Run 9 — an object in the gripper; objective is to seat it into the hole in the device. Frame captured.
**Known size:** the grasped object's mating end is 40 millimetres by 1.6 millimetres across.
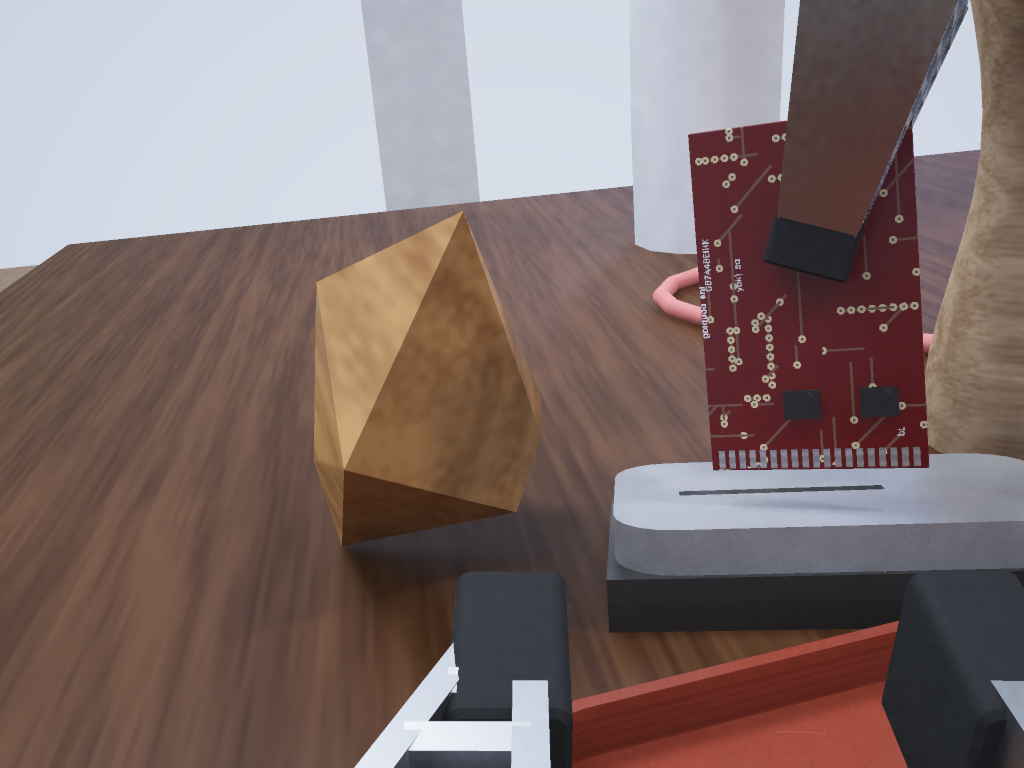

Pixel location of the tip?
[817, 468]
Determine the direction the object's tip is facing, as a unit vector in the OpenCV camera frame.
[0.10, 0.99, 0.12]
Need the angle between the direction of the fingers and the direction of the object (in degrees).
20°
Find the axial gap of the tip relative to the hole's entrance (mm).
8.4 mm
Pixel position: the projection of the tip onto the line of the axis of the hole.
[779, 451]
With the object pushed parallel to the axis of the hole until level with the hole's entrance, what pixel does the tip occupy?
[818, 510]
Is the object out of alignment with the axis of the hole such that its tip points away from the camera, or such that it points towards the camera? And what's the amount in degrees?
Towards, 1°
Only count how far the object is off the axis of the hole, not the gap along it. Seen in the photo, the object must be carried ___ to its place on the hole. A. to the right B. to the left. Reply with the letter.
B
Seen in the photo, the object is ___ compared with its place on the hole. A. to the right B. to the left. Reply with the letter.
A
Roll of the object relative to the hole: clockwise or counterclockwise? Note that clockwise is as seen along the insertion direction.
Clockwise
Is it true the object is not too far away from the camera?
Yes
